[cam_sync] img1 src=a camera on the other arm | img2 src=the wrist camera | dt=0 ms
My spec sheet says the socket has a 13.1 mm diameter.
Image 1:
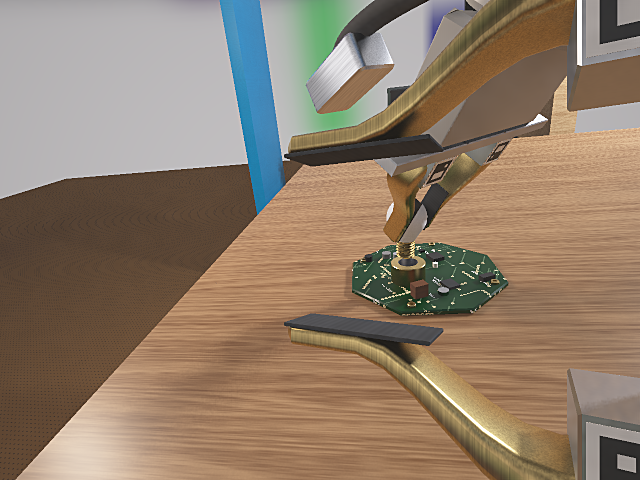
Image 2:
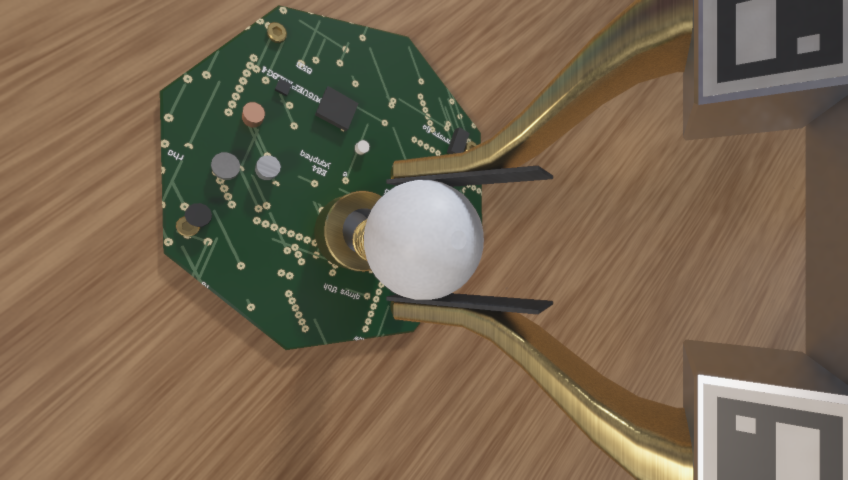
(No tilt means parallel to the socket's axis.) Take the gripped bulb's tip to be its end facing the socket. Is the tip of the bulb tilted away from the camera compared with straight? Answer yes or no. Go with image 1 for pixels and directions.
yes
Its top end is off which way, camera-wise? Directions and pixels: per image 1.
Toward the camera.
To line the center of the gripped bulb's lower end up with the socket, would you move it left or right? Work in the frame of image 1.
right
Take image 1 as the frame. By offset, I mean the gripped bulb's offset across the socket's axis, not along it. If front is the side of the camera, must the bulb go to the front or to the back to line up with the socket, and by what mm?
To the back, 1.9 mm.
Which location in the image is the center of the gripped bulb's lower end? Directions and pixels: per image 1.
(405, 255)
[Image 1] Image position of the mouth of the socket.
(407, 262)
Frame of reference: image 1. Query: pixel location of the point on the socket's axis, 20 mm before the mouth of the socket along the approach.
(407, 234)
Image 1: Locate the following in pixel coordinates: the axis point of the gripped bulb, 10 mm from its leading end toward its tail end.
(405, 241)
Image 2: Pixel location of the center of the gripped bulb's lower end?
(372, 239)
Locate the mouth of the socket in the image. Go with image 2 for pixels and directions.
(365, 231)
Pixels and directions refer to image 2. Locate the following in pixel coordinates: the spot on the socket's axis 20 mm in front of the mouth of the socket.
(392, 229)
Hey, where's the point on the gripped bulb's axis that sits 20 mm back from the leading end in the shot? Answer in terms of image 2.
(407, 239)
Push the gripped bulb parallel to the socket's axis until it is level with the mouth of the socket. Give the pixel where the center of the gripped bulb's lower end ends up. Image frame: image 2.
(364, 239)
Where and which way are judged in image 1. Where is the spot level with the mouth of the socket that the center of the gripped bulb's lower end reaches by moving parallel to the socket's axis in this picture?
(405, 263)
